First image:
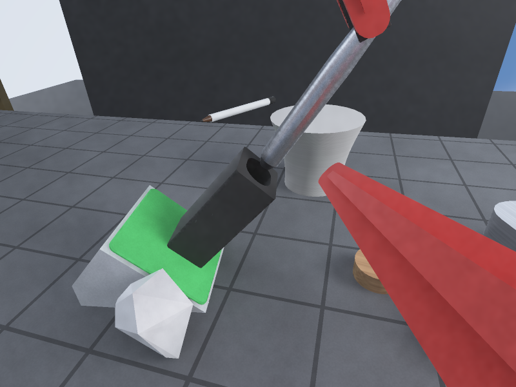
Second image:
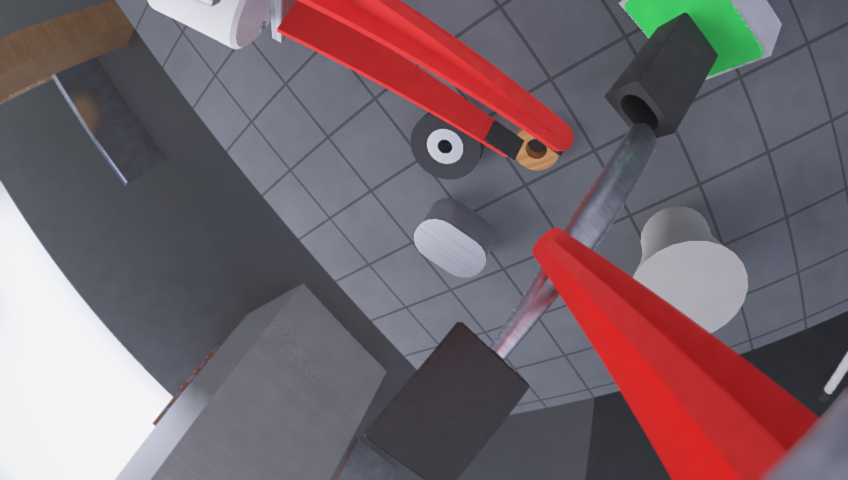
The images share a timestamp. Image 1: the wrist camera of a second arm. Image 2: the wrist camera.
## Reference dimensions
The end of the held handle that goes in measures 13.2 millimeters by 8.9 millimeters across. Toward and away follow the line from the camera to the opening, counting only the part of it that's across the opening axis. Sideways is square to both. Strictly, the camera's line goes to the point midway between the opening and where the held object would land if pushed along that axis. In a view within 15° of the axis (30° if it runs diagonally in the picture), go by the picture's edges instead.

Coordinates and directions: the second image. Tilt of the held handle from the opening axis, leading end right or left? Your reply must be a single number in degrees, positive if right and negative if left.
-2

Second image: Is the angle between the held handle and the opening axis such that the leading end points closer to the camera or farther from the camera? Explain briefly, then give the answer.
Leading end at (647, 131)
50 mm back along its center line: (590, 222)
If it were straight, that would be at (580, 226)
The difference has a component of 7.7 px closer to the camera
At about 1.26 px/mm, that's 7.7 / 1.26 = 6.1 mm
Its tail end leans asin(6.1 / 50) = 7° that way, so its leading end points farther from the camera
Final answer: farther

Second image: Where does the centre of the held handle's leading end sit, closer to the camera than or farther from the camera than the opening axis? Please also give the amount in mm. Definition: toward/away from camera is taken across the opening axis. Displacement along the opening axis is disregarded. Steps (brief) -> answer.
The second image: leading end at (647, 131), opening at (639, 113)
The first image: leading end at (265, 164), opening at (259, 171)
Let g be the gap along the axis, d the offset away from the second image's camera, and s the offset to the right in the second image
s ≈ 6.4 mm
In the second image it looks 3.9 mm out along the axis: 0.76 g + 0.65 d - 0.02 s = 3.9
In the first image it looks -0.3 mm across the axis (right is positive): 0.78 d - 0.63 s = -0.3
Solving: g = 1.2 mm, d = 4.8 mm
Final answer: 4.8 mm farther
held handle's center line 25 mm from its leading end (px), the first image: (297, 120)
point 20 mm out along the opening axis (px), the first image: (290, 139)
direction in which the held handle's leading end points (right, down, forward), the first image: [-0.53, 0.68, 0.50]
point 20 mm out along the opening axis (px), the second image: (615, 147)
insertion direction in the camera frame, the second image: [0.65, -0.74, 0.17]
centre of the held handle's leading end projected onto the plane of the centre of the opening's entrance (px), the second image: (648, 129)
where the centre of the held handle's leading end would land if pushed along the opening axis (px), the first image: (263, 166)
